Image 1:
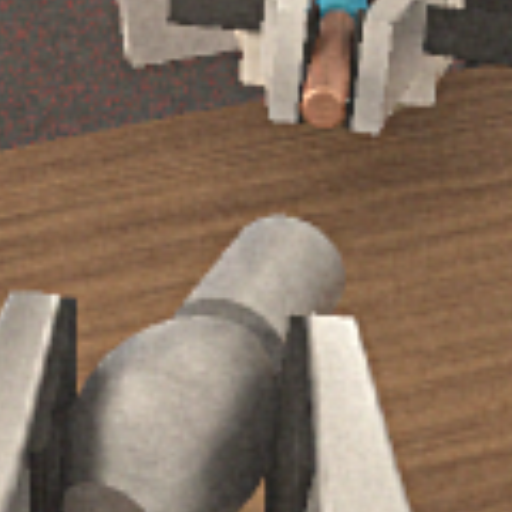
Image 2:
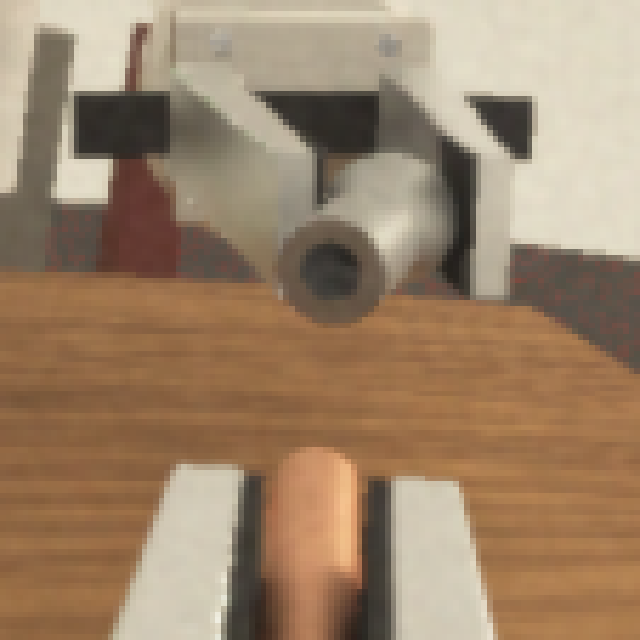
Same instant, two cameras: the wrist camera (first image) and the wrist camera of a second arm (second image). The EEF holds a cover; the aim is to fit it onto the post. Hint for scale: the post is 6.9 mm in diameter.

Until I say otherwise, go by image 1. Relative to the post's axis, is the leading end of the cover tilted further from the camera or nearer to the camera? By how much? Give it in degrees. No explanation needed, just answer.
nearer, 2 deg

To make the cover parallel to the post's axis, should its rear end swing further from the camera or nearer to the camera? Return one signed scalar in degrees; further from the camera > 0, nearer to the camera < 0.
-2

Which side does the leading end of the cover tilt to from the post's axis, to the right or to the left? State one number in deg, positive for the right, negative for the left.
+13

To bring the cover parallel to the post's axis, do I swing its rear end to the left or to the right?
right

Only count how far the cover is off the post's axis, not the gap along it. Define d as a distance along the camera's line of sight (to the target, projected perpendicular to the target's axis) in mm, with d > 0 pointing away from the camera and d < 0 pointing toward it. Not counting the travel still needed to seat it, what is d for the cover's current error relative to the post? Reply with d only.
-3
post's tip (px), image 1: (322, 109)
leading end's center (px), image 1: (288, 268)
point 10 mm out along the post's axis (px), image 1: (318, 133)
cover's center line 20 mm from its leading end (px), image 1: (221, 364)
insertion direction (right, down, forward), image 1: [0.22, -0.61, 0.76]
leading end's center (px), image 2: (330, 271)
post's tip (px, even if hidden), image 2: (315, 485)
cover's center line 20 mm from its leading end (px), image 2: (368, 237)
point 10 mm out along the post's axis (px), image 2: (318, 439)
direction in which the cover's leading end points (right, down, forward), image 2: [-0.27, 0.46, -0.84]
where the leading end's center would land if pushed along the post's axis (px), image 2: (320, 456)
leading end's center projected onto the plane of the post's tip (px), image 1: (322, 94)
